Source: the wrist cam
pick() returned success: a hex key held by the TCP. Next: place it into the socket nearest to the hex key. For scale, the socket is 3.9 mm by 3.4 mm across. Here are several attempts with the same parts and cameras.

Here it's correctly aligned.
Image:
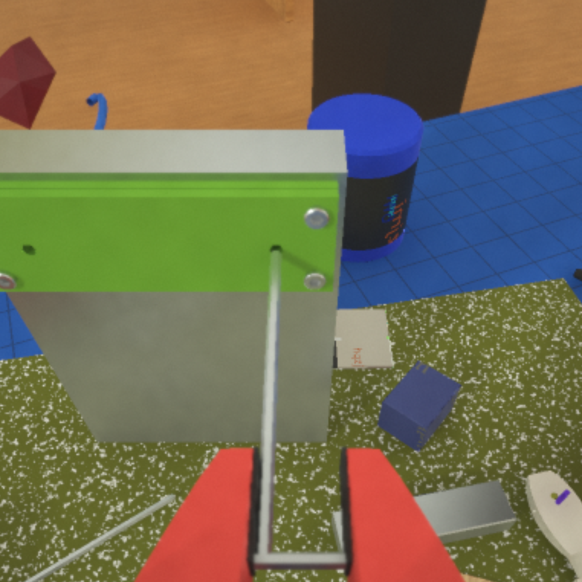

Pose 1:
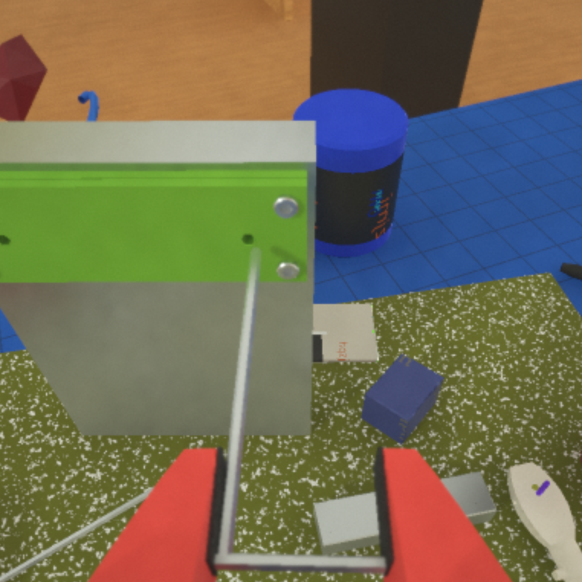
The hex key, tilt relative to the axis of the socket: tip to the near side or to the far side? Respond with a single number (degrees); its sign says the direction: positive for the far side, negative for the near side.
-1

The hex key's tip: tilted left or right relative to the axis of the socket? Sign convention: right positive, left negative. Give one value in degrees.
1

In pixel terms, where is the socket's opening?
(248, 239)

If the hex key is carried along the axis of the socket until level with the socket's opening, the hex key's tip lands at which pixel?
(257, 239)

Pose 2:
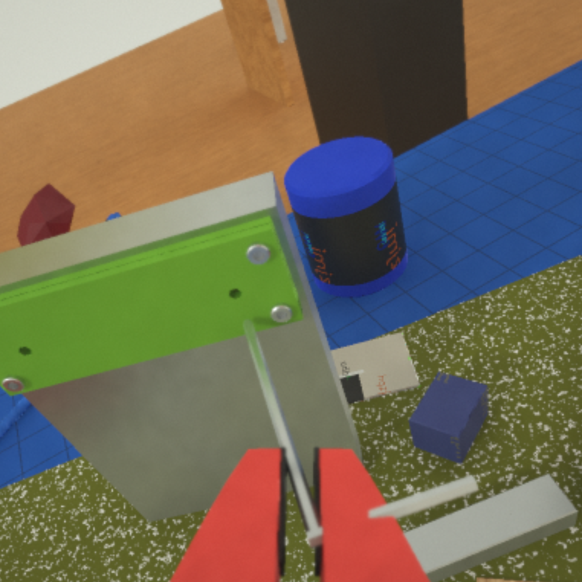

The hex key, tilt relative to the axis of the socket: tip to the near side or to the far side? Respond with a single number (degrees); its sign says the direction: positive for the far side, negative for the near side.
14

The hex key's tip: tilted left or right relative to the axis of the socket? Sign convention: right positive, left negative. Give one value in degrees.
-8

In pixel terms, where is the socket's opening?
(235, 294)

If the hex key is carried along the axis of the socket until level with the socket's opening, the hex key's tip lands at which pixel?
(247, 318)

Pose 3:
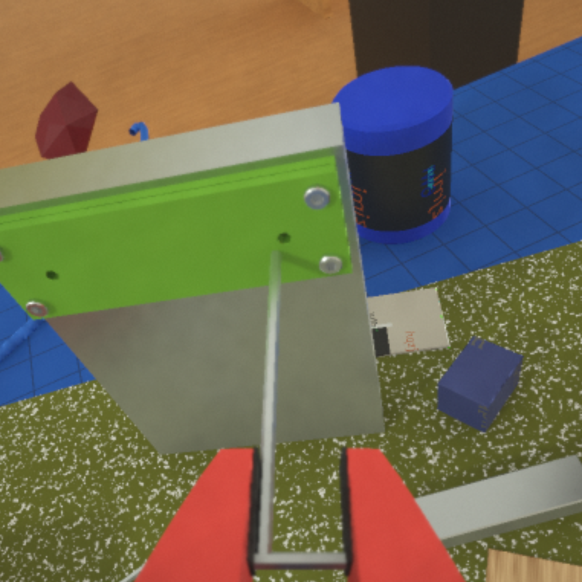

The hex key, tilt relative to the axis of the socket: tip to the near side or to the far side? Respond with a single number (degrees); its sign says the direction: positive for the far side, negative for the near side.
0

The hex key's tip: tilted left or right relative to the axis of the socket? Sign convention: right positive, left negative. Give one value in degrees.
0

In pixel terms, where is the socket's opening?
(284, 238)

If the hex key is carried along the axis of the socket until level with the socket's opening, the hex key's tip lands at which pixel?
(276, 253)

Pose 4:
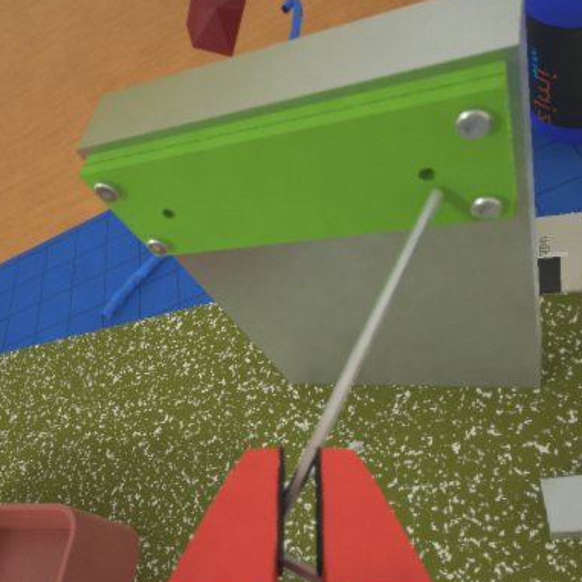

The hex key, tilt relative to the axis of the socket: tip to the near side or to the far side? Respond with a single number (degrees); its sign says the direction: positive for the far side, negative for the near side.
-16

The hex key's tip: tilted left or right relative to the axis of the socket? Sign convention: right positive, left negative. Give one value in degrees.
17

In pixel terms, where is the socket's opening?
(427, 175)

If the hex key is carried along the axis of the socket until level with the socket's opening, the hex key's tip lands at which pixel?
(437, 189)

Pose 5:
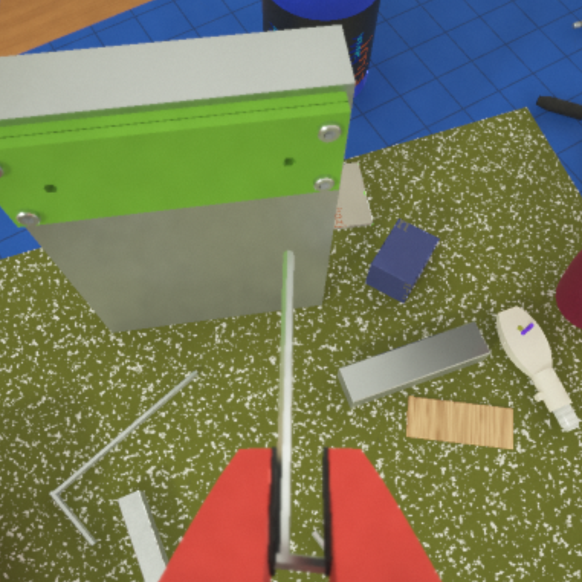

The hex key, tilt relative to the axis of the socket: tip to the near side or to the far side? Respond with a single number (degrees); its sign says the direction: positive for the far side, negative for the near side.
20

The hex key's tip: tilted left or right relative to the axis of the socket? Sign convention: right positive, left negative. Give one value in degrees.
7

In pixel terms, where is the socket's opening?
(289, 162)

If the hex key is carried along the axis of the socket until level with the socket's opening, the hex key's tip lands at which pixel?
(273, 163)
